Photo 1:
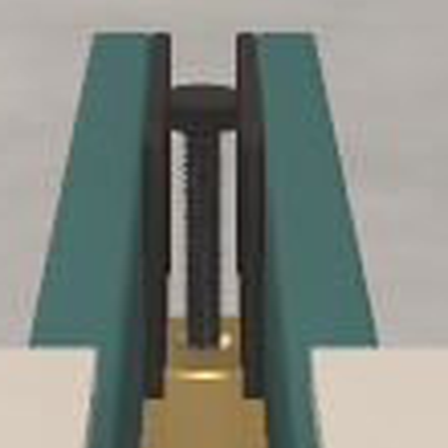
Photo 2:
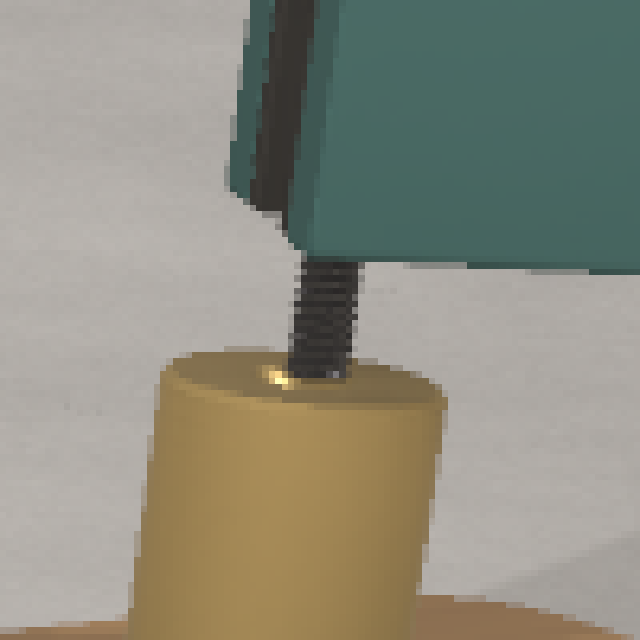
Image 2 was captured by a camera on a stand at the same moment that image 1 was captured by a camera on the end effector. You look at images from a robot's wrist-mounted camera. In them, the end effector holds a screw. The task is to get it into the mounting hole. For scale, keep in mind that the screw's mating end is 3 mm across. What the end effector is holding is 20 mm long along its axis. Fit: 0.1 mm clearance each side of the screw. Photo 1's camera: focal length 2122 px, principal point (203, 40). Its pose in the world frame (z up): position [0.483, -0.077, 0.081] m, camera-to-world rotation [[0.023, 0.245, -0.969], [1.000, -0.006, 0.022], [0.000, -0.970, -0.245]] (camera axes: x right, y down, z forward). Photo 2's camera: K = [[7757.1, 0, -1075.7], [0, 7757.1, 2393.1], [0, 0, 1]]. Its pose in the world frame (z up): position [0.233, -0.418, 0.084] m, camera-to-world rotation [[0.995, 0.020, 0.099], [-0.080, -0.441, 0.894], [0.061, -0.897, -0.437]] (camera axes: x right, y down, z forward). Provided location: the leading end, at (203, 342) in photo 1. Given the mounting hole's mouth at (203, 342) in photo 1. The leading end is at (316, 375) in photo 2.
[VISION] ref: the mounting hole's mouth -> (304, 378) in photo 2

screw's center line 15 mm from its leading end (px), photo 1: (203, 160)
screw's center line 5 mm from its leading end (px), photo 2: (332, 261)
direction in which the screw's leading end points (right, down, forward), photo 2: [-0.06, 0.90, 0.44]
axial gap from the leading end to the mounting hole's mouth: 0.0002 m
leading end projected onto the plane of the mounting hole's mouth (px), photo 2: (316, 378)
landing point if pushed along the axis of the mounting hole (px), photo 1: (203, 344)
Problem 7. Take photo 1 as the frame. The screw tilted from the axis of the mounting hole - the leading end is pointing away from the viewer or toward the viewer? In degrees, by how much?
0°
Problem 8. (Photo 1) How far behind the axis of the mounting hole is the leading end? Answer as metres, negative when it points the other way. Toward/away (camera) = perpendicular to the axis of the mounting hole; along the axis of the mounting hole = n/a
-0.0005
